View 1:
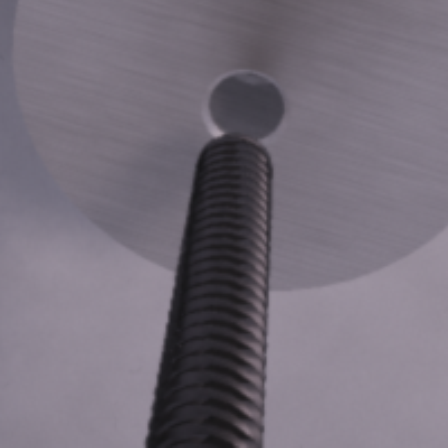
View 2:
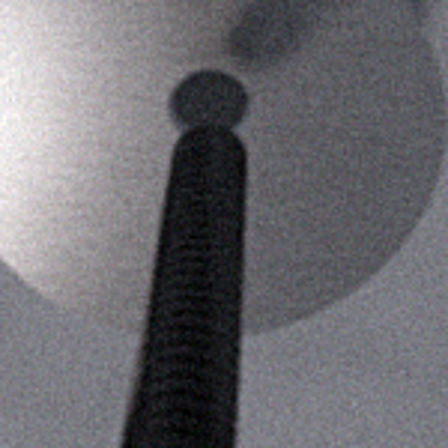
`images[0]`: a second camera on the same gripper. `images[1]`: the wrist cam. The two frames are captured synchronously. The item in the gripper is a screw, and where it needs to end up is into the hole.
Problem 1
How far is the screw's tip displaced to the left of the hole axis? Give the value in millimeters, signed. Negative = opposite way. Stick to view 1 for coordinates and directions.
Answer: 0
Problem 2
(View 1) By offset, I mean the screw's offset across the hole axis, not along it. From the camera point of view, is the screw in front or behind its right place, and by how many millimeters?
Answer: Behind, 1 mm
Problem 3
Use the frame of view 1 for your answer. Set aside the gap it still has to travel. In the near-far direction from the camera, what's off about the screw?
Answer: It's too far from the camera.
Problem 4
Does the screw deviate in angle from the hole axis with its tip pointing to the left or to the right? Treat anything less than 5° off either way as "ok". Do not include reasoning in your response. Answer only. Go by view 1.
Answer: ok
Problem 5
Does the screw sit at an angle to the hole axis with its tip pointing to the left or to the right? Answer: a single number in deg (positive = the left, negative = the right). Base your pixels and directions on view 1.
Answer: 3
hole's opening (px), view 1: (245, 110)
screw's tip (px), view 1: (234, 165)
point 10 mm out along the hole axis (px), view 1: (239, 140)
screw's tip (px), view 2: (210, 155)
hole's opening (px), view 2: (211, 106)
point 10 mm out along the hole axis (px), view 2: (210, 140)
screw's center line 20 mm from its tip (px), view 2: (200, 244)
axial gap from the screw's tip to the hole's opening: 15 mm
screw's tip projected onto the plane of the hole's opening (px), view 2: (211, 101)
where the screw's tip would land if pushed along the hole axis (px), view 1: (244, 115)
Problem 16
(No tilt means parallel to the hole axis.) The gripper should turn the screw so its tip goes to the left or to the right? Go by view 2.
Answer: So the tip goes to the left.
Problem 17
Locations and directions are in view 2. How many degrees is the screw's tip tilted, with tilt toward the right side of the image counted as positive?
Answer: 3°
